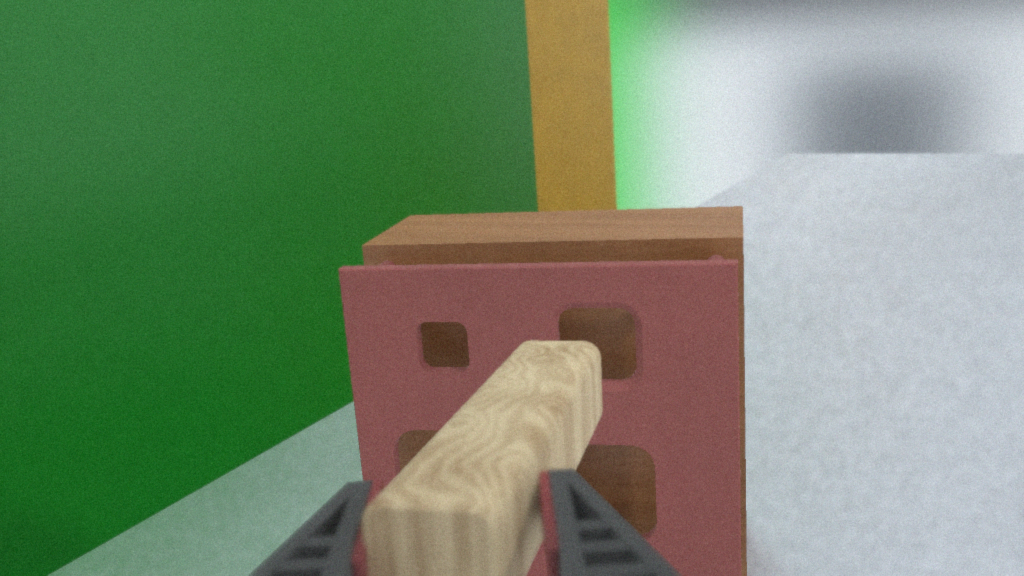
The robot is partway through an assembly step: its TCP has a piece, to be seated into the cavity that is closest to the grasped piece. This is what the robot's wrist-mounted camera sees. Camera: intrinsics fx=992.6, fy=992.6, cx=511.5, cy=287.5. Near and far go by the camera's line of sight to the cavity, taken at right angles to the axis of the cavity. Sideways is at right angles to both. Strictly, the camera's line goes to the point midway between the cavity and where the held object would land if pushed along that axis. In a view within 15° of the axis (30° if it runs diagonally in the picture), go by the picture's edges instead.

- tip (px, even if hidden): (559, 381)
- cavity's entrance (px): (595, 347)
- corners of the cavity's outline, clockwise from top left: (555, 310), (633, 309), (636, 384), (559, 383)
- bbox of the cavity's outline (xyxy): [555, 309, 636, 384]
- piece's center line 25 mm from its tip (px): (534, 418)
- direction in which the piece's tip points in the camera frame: [0.23, -0.18, 0.96]
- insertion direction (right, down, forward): [0.21, -0.26, 0.94]
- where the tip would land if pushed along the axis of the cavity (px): (588, 321)
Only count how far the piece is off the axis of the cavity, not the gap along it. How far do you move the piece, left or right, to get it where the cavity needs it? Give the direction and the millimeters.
4.2 mm right
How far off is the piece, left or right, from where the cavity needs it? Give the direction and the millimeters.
4.2 mm left
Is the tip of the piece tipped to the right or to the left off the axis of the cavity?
right
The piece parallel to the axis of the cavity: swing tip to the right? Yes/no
no
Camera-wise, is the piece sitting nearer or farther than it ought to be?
nearer
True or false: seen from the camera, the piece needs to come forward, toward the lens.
False
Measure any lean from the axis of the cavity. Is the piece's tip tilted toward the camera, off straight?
No.
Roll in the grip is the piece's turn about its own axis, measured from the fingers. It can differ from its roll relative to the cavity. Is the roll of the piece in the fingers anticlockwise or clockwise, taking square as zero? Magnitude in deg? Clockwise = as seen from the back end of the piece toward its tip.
1 degree clockwise
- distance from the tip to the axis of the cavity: 0.70 cm
